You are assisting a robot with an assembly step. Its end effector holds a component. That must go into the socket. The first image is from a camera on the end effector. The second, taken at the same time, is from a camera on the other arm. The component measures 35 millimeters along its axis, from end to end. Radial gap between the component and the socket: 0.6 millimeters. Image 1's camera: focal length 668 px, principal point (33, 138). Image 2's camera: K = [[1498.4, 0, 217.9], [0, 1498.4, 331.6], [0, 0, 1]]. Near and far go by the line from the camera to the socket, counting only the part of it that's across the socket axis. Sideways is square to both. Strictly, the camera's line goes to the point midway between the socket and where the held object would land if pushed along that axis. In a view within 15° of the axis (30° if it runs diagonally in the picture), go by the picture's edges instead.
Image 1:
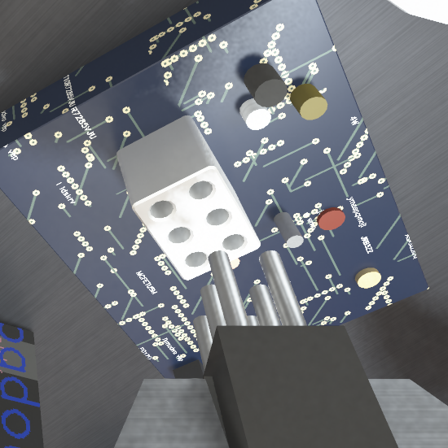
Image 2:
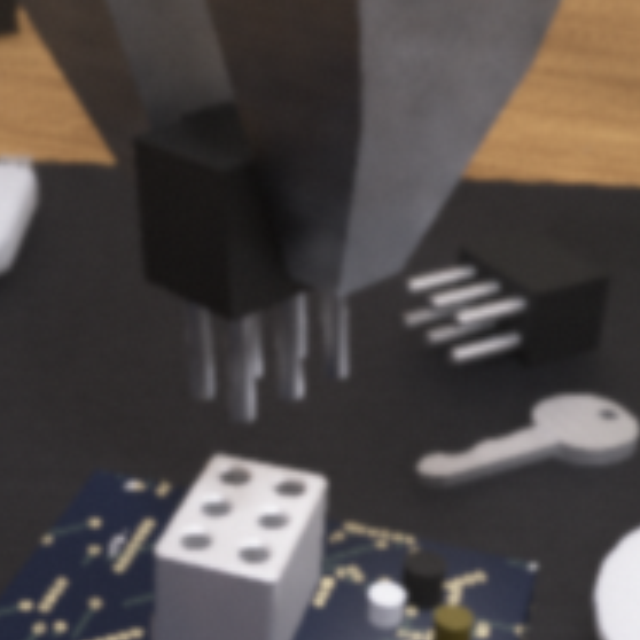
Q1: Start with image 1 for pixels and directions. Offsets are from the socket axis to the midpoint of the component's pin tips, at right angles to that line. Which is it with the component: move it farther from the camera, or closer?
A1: Move it farther from the camera, 3.1 mm.
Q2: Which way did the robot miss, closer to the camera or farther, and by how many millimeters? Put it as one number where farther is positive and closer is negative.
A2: -3.1 mm
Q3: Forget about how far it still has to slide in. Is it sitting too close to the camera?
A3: Yes
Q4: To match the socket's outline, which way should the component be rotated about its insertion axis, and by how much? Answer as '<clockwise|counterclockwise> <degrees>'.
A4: counterclockwise 32
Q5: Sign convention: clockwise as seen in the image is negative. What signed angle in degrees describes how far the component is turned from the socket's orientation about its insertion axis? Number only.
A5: -32
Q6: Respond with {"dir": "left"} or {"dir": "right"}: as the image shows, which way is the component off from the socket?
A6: {"dir": "right"}
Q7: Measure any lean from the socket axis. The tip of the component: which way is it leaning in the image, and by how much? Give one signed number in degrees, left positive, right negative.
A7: -5°
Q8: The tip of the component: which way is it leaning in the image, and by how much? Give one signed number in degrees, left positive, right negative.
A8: -5°
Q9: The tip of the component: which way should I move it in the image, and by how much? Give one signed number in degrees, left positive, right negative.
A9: 5°
